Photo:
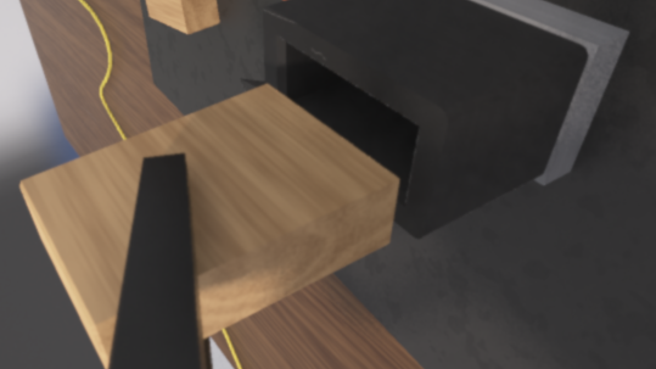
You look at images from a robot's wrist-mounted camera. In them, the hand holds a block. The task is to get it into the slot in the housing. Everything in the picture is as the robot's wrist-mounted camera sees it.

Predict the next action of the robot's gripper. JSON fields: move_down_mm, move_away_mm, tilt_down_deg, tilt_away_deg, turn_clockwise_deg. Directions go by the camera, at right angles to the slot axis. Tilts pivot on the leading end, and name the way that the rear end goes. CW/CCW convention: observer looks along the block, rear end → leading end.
{"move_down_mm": -8.9, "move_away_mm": 3.9, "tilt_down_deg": 0, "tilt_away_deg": 0, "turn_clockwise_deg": 1}
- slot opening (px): (336, 115)
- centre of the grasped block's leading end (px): (326, 156)
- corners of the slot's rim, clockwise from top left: (280, 43), (412, 129), (400, 197), (281, 105)
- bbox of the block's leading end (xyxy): [271, 86, 399, 237]
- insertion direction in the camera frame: [0.88, -0.40, 0.27]
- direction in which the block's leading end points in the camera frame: [0.88, -0.40, 0.27]
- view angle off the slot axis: 58°
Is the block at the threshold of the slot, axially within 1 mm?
no
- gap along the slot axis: 9.8 mm
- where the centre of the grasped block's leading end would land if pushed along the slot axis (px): (356, 142)
